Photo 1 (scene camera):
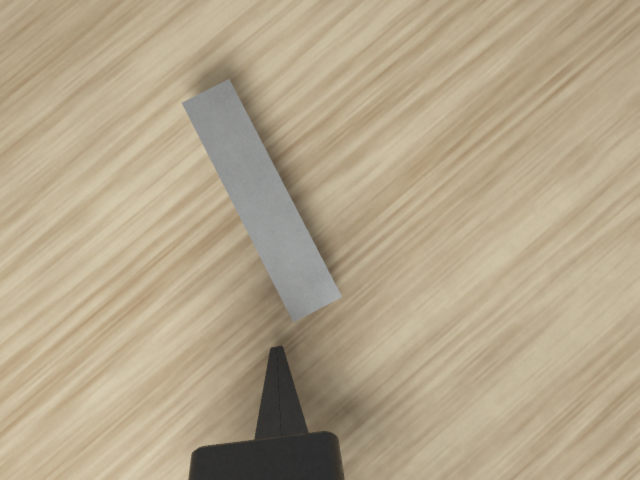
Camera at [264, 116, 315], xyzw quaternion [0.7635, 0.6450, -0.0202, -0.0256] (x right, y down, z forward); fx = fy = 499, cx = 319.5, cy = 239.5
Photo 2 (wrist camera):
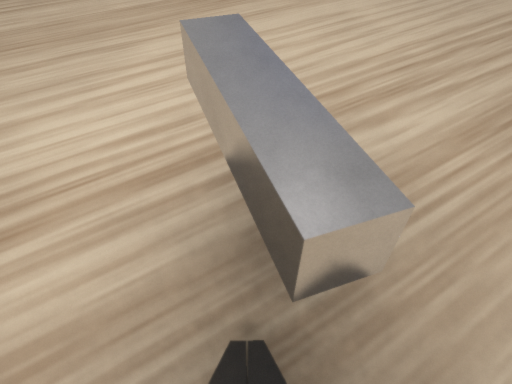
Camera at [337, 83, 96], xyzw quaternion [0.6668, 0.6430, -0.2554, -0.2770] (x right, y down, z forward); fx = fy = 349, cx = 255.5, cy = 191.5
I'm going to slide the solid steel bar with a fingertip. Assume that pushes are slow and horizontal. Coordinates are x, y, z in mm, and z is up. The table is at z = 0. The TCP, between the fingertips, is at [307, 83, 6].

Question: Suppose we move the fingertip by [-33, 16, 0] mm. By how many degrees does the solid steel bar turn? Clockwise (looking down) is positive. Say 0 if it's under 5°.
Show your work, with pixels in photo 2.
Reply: The push goes from [247, 357] to [294, 244].
In photo 2, it goes mostly up.
The center of mass is at [258, 117]. Projected to the push's height, it's at [257, 136].
The push's line passes right of the center of mass.
Pushing up, right of the center of mass, turns it counterclockwise.
Answer: -7

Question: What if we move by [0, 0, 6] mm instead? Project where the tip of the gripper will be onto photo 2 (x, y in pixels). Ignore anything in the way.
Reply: [247, 347]

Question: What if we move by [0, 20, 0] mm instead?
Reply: [326, 354]

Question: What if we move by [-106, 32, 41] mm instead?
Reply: [325, 21]
